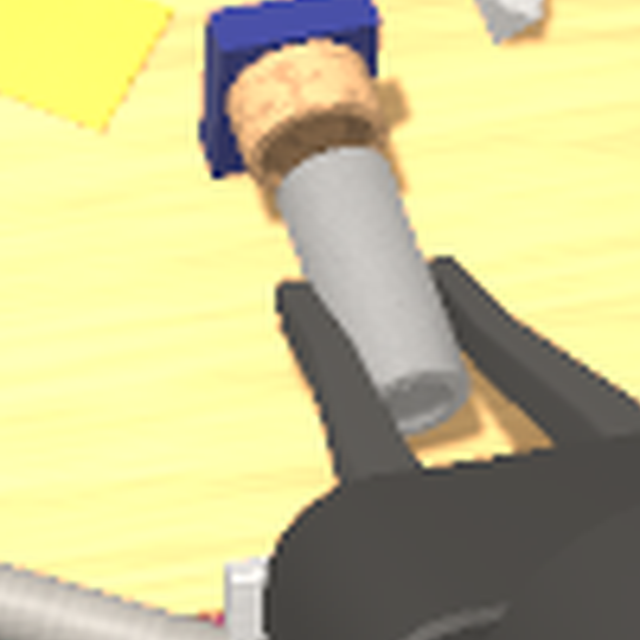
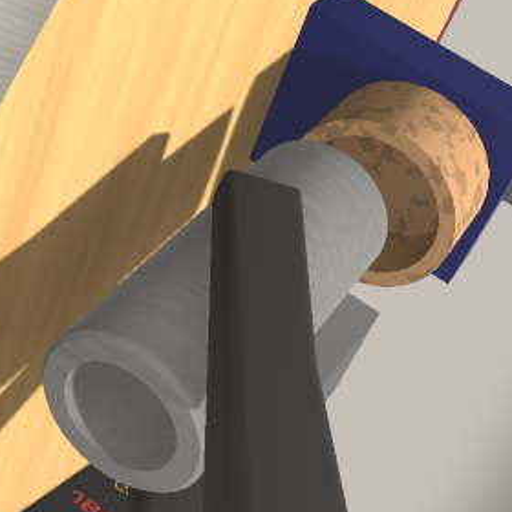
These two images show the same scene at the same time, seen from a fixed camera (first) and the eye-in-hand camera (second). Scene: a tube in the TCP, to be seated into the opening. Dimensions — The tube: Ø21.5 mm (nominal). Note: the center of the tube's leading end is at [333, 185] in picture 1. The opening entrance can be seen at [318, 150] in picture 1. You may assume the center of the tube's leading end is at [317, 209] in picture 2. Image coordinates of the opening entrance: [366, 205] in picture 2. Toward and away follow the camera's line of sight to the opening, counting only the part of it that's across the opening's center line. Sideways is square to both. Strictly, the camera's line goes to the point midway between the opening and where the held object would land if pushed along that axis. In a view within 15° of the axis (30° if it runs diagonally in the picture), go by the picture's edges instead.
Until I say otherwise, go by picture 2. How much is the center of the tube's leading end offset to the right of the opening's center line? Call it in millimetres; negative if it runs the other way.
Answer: -5

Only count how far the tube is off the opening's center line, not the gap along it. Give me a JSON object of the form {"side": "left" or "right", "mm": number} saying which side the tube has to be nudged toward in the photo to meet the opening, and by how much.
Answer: {"side": "right", "mm": 5}
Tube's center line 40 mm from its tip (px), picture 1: [398, 362]
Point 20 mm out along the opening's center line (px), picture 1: [349, 237]
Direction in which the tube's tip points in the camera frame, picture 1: [-0.26, -0.77, 0.58]
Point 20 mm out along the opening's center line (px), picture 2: [304, 275]
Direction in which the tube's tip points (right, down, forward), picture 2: [0.45, -0.48, 0.75]
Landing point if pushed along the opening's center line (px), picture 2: [330, 196]
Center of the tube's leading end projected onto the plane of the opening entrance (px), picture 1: [326, 166]
